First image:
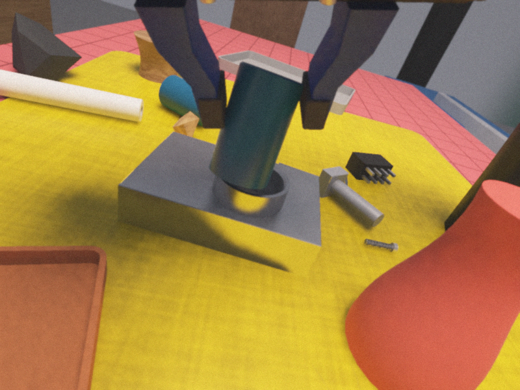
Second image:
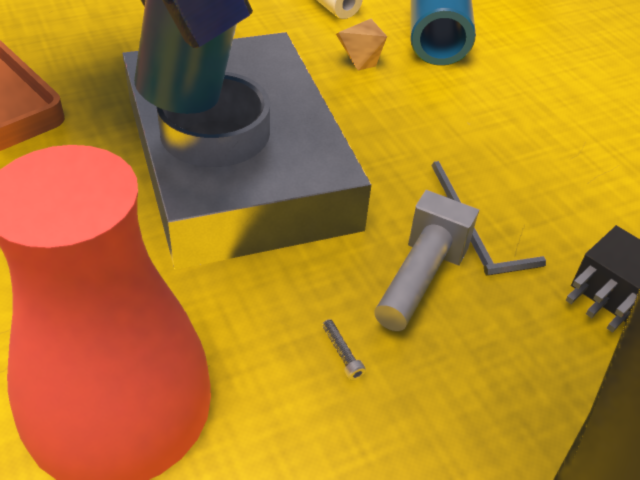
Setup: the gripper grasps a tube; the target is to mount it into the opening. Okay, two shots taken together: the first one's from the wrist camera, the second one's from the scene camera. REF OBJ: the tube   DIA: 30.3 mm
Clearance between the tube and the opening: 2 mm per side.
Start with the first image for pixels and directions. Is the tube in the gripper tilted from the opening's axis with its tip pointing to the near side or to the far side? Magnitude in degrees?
Near side, 13°
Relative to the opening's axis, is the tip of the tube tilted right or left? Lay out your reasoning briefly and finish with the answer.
Tip at (238, 175)
50 mm back along its center line: (273, 73)
If it were straight, that would be at (265, 73)
The difference has a component of 6.6 px right
At about 2.36 px/mm, that's 6.6 / 2.36 = 2.8 mm
Its rear end leans asin(2.8 / 50) = 3° that way, so its tip points left
Answer: Left
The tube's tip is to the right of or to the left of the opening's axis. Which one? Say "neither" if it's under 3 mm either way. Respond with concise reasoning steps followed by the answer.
Tip at (238, 175), opening at (254, 174)
Gap along the axis ≈ 3.7 mm
Pushed straight in, it lands at (237, 181)
Its miss has a component of 14.6 px left
Scale that way ≈ 1.93 px/mm
Offset = 14.6 / 1.93 = 7.6 mm
Answer: Left
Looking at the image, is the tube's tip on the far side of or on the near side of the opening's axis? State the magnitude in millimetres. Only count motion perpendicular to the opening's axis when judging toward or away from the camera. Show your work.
The first image: tip at (238, 175), opening at (254, 174)
The second image: tip at (177, 87), opening at (213, 102)
Let g be the gap along the axis, d the offset away from the first image's camera, and s the offset to the right in the first image
s ≈ -7.6 mm
In the first image it looks -2.4 mm out along the axis: 0.86 g + 0.5 d + 0.01 s = -2.4
In the second image it looks -12.4 mm across the axis (right is positive): 0.97 d + 0.23 s = -12.4
Solving: g = 3.7 mm, d = -11.0 mm
Answer: Near side, 11.0 mm
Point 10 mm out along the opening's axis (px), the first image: (258, 158)
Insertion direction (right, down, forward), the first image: [-0.26, 0.79, 0.55]
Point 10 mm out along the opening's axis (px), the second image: (212, 79)
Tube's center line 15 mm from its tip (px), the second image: (184, 51)
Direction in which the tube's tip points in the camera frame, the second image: [-0.29, 0.68, 0.67]
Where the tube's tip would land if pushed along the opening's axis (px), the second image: (178, 96)
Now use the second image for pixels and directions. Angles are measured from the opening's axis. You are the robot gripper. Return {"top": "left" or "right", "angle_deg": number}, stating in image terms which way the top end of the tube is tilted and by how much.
{"top": "right", "angle_deg": 14}
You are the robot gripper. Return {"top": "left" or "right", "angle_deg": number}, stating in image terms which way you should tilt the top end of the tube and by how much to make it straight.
{"top": "left", "angle_deg": 14}
